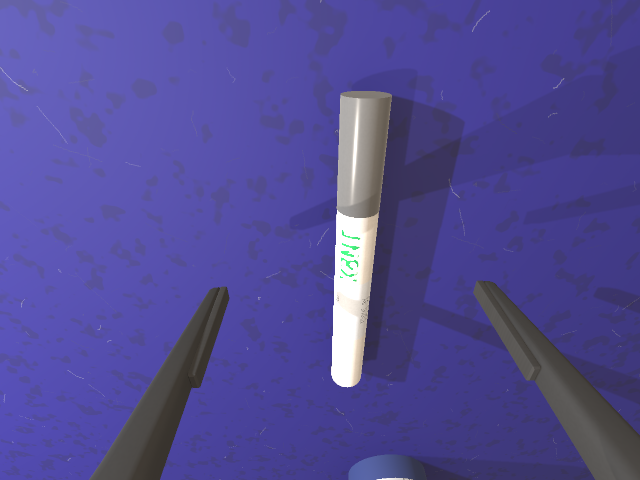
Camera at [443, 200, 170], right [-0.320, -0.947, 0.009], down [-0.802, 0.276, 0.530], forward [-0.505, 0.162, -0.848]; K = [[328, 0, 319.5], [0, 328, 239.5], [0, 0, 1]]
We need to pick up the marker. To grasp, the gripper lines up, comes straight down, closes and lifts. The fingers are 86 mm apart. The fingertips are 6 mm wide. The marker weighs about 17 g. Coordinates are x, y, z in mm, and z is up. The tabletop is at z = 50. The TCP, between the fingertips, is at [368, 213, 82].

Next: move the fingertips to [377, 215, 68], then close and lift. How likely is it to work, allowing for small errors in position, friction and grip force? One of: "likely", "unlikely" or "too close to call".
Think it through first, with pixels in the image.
Open fingertips: [220, 250] and [451, 245]
Their height above the table: 18 mm
Way in: clear.
Between the pads: nothing. They close 2 mm short of it.
Answer: unlikely

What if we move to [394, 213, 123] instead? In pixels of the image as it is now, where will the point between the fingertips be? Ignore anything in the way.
[334, 328]

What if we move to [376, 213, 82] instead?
[344, 270]
